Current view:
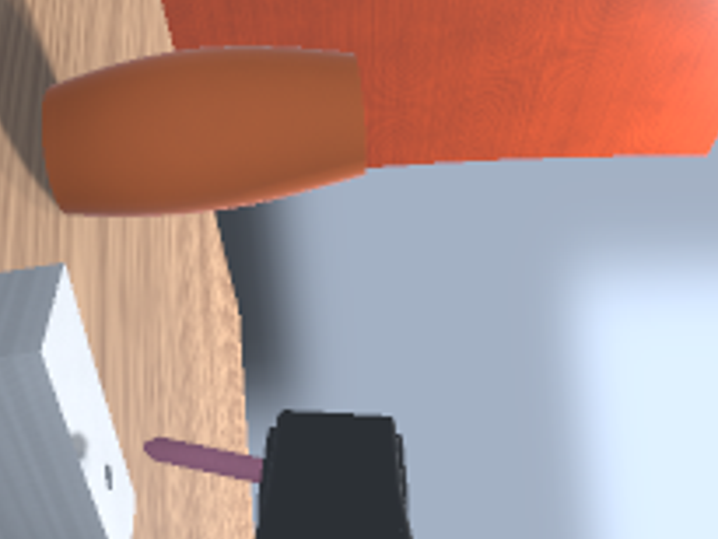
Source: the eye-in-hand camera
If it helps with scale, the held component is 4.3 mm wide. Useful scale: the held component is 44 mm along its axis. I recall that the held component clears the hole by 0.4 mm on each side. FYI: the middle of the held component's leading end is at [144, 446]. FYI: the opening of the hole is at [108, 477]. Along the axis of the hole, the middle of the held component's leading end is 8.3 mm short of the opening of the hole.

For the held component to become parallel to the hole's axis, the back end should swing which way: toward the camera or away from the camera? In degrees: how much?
Unclear from this view: probably between 4° toward and 28° away. A closer look or another angle would help.

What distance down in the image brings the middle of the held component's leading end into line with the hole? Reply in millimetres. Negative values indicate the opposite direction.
4.8

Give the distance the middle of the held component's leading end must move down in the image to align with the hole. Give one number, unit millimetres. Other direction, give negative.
4.8

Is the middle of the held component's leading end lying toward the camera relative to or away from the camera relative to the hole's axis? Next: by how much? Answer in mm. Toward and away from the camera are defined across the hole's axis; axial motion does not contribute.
Hard to tell from this view: probably between 9.0 mm toward and 3.0 mm away. I'd look again from closer, or from another side.
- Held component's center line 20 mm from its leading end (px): [252, 469]
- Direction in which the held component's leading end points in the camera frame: [-0.95, -0.21, 0.23]
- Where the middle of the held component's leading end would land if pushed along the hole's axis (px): [98, 451]
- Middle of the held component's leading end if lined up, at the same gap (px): [153, 472]
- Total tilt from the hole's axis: 22°
